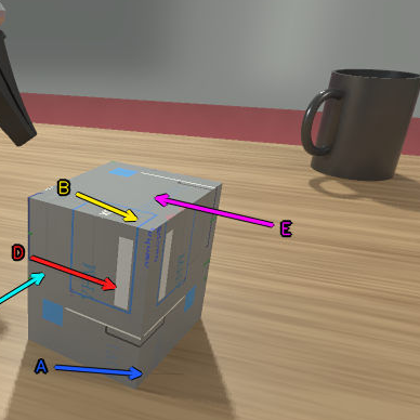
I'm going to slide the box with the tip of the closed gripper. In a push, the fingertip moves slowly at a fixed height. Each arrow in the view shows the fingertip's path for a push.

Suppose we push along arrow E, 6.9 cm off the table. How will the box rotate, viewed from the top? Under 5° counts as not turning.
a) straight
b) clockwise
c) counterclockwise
c
